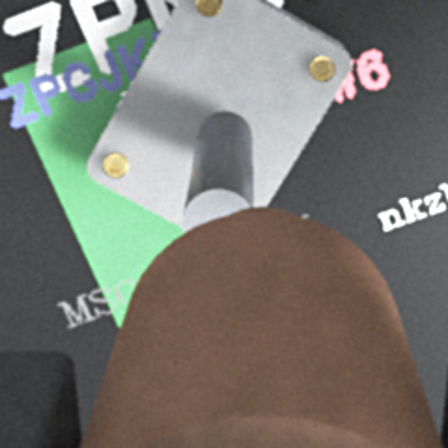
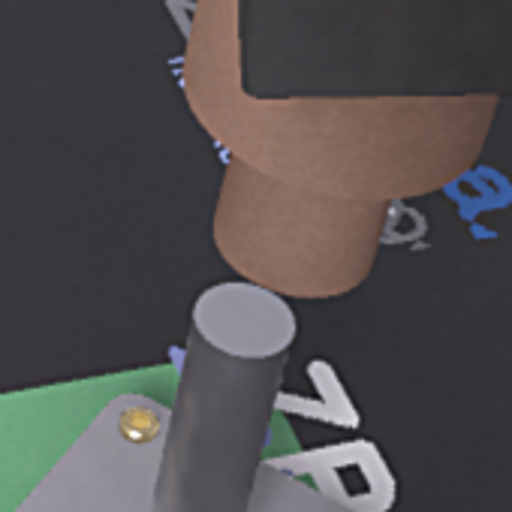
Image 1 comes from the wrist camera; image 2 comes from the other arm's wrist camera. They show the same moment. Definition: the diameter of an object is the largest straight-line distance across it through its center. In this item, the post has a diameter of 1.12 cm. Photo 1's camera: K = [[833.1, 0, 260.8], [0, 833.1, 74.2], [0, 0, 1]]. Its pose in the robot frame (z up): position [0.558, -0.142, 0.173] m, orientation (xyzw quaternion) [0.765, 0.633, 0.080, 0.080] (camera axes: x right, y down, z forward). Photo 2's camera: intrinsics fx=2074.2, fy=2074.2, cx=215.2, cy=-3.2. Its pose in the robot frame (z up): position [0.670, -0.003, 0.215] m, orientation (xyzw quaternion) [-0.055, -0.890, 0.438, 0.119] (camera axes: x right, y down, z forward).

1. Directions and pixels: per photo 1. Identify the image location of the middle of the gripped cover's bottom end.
(261, 266)
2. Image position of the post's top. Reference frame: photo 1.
(218, 223)
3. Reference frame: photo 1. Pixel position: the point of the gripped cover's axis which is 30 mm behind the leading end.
(261, 399)
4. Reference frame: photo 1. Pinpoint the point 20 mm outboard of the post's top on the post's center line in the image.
(214, 285)
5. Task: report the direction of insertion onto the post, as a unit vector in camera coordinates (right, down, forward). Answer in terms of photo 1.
[-0.02, -0.22, 0.97]
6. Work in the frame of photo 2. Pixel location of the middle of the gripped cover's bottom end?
(293, 241)
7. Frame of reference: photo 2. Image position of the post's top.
(244, 319)
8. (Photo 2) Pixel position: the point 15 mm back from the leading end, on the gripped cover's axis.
(324, 129)
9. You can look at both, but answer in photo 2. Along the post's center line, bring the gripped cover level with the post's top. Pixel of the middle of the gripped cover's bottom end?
(262, 362)
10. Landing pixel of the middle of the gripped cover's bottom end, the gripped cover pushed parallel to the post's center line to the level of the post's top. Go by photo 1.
(258, 213)
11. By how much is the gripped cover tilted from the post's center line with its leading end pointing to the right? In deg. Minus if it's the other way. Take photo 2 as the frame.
-1.0
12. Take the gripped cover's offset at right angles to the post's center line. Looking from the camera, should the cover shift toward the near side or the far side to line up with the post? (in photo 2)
Far side
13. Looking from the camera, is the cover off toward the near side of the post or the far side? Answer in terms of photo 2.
Near side
